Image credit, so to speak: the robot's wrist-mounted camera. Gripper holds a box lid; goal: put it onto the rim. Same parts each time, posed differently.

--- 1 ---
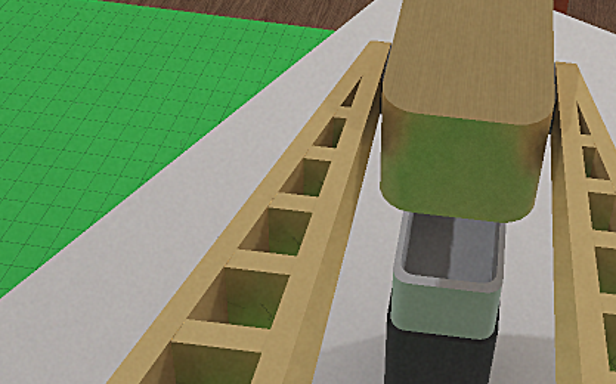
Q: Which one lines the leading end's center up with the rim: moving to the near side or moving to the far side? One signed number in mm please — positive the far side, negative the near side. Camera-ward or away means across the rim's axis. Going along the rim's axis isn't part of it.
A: 0
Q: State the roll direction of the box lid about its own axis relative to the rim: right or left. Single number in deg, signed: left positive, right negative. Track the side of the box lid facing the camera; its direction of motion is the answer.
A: 0
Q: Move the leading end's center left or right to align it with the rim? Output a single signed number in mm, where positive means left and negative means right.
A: 0
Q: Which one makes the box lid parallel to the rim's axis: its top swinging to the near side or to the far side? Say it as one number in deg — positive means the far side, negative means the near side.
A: 0

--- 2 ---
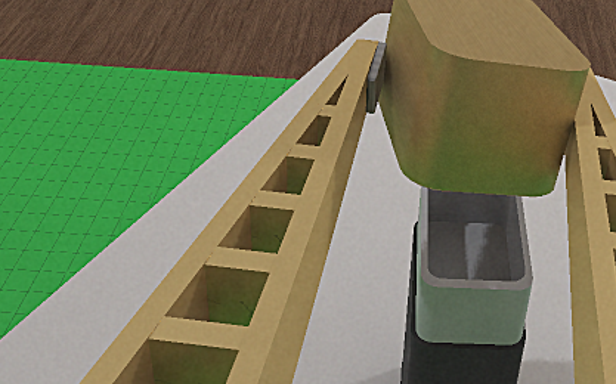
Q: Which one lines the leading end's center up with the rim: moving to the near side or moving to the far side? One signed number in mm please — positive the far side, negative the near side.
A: 4
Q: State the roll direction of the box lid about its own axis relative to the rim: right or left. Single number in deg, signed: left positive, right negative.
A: -10
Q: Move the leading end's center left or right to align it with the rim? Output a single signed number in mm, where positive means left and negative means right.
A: -5
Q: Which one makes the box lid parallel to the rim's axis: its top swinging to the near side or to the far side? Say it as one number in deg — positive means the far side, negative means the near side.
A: -12

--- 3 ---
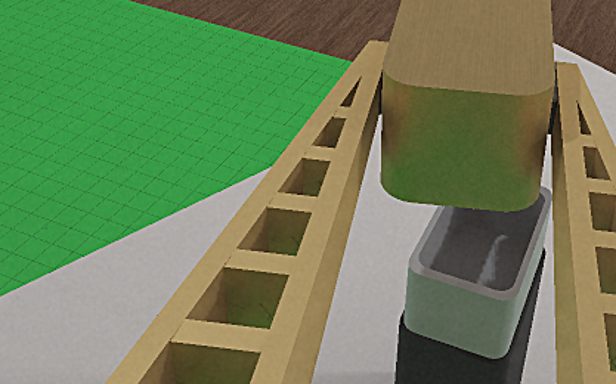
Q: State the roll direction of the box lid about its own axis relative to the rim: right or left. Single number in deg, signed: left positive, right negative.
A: -14
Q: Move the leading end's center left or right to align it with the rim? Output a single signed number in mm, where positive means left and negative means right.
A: -7
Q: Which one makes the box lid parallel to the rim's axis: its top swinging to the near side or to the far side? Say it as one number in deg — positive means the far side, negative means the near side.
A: -1

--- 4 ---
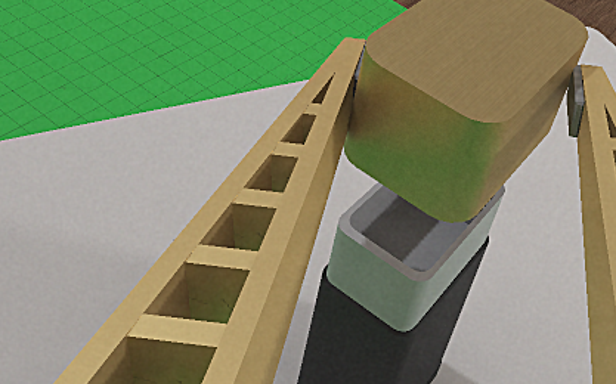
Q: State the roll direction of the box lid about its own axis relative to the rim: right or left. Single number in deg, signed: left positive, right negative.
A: 0
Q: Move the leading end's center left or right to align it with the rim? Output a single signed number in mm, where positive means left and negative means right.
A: 1
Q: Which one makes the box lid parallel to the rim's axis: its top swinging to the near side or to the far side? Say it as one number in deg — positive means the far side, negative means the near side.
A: 0

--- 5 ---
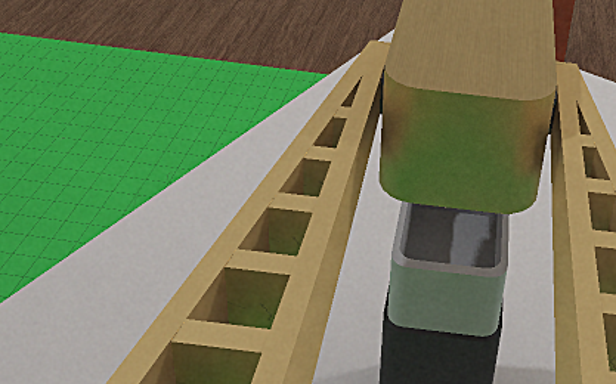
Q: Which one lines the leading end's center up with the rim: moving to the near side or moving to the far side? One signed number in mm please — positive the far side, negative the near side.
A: 0
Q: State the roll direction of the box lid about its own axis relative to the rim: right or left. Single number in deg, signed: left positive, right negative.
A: 0
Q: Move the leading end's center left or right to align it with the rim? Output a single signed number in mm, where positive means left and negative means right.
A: 0
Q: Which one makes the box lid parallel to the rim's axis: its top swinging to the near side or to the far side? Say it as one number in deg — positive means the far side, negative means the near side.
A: 0

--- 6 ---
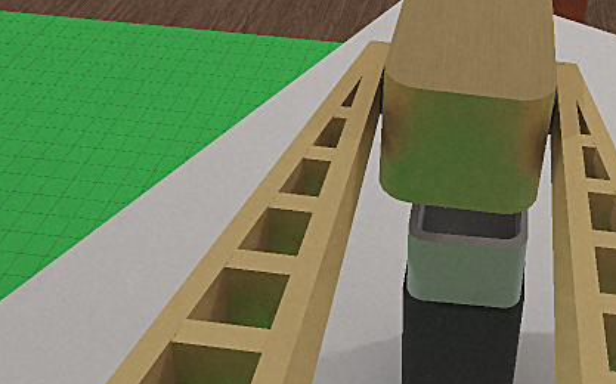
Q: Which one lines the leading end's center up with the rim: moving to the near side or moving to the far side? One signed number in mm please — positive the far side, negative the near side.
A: -1
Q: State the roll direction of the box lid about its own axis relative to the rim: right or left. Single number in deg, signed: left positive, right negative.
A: 0
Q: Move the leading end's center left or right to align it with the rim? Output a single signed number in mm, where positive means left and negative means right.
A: -2
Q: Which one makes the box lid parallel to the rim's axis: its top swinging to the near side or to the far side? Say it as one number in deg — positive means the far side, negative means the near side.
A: -3
